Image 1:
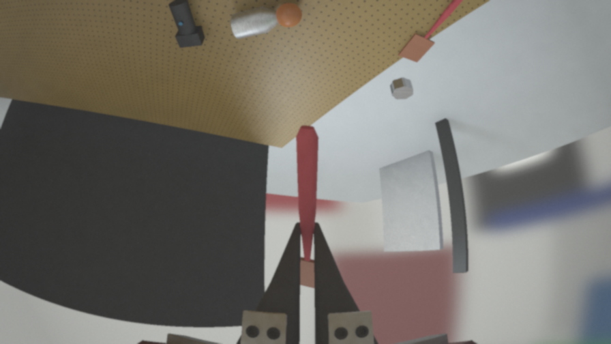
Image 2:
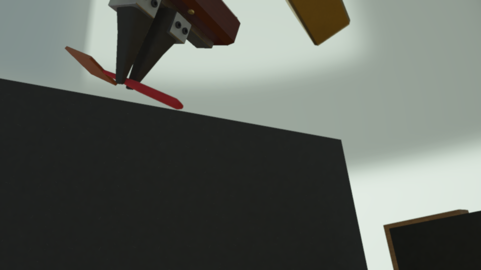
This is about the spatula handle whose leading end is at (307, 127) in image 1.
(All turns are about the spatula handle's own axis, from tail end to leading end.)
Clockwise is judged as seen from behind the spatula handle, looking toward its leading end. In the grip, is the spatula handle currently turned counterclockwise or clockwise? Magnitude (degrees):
counterclockwise, 15 degrees
